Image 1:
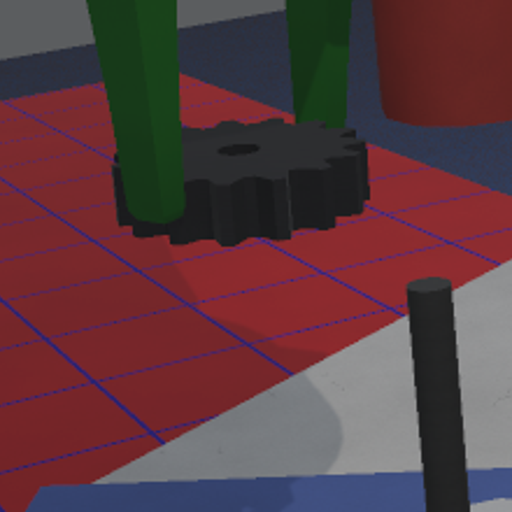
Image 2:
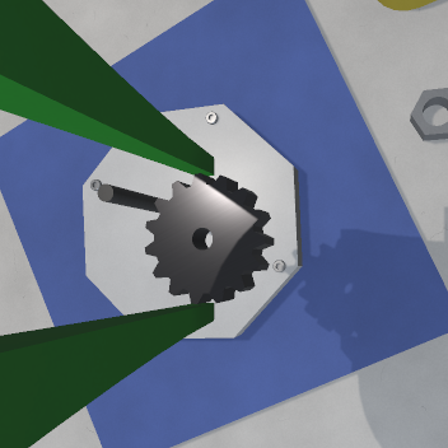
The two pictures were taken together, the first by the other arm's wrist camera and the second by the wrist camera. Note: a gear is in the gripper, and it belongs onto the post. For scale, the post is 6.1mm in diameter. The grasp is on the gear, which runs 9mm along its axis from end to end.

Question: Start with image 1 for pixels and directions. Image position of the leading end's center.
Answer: (243, 207)
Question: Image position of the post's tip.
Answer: (428, 284)
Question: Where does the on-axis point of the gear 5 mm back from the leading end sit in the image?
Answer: (240, 175)
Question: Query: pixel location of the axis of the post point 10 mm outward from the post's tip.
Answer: (422, 211)
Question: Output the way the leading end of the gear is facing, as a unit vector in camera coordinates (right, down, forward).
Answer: [0.07, 0.95, 0.32]
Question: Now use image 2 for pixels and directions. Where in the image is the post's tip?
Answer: (105, 192)
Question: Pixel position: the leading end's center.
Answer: (215, 240)
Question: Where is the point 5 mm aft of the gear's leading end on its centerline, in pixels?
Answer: (208, 239)
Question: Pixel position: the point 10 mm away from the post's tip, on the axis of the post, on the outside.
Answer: (85, 188)
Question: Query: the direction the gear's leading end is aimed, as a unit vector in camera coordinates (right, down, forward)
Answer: [0.26, 0.00, 0.97]
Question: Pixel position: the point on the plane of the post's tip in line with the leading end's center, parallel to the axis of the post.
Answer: (219, 240)
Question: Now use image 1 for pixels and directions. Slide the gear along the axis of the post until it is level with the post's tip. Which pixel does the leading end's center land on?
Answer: (246, 228)
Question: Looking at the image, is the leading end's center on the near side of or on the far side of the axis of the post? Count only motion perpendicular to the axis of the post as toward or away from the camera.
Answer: far side
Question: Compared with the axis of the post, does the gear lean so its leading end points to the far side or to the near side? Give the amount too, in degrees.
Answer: far side, 1°
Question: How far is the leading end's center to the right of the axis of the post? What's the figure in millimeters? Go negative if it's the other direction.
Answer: -24.9
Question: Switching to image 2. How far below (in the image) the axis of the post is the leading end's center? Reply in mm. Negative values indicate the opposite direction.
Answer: 8.3
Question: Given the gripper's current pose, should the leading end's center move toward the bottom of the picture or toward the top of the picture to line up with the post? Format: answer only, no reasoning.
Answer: up
